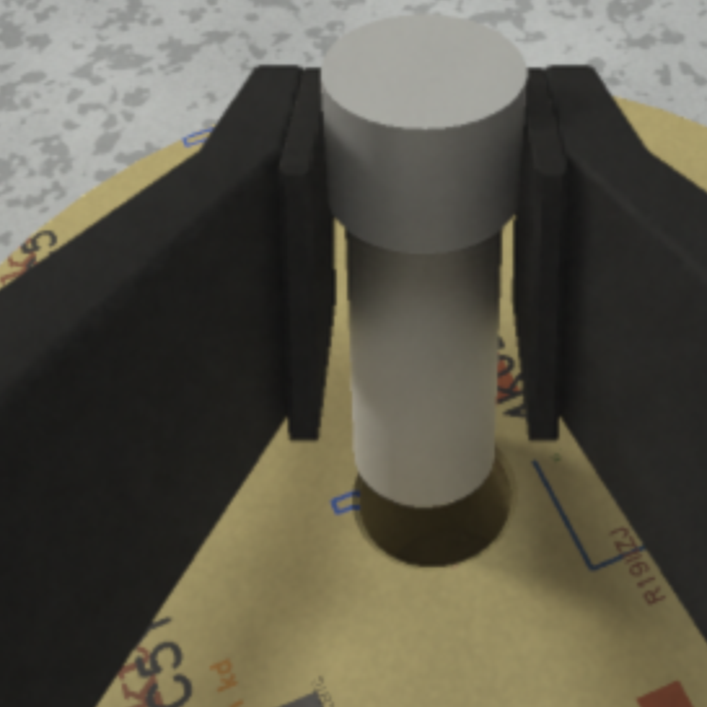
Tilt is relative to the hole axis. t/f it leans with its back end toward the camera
false
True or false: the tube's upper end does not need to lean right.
true
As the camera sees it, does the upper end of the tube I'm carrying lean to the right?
Yes
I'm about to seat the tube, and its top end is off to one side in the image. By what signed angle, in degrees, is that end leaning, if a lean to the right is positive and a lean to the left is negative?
6°
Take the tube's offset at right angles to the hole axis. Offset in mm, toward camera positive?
-2 mm
